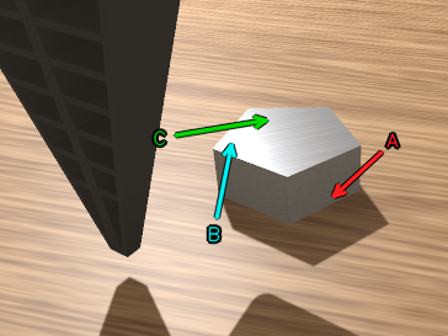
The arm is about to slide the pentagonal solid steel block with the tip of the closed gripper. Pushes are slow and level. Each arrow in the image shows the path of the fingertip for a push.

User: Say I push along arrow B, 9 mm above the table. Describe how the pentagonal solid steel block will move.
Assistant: It slides, and turns clockwise by about 40° (seen from above).
